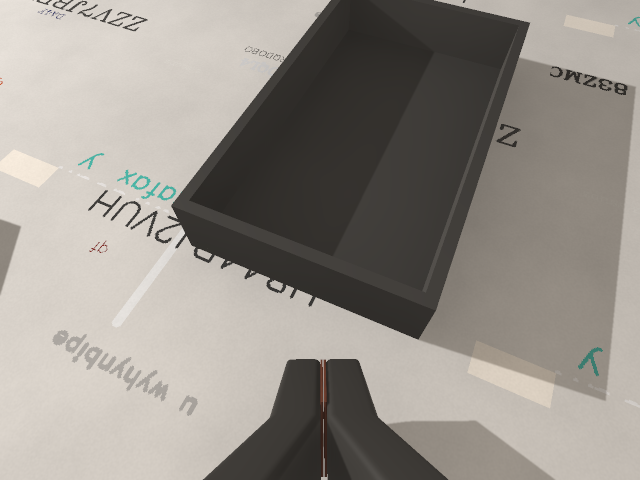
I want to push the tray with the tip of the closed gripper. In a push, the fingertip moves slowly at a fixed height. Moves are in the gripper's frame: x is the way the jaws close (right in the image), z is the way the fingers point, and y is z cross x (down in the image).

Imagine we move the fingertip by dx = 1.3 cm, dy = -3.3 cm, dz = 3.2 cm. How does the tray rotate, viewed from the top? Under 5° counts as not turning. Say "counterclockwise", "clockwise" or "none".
none
